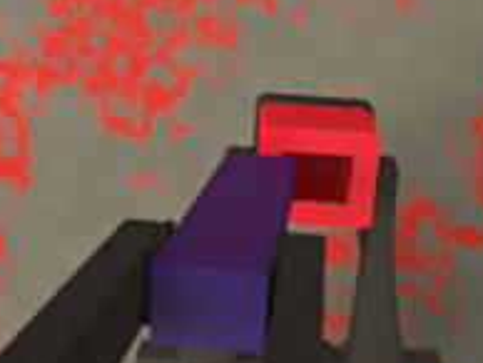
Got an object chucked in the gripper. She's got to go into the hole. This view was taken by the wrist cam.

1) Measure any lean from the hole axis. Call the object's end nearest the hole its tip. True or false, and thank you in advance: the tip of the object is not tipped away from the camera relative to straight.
False

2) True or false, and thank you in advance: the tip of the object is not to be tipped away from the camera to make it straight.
True

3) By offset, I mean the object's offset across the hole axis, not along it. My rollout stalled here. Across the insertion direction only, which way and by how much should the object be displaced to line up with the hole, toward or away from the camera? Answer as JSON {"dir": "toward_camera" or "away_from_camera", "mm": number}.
{"dir": "away_from_camera", "mm": 2}

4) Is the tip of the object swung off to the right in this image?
Yes.

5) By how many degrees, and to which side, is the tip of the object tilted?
4.1° to the right

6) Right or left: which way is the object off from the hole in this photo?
It's off to the left.
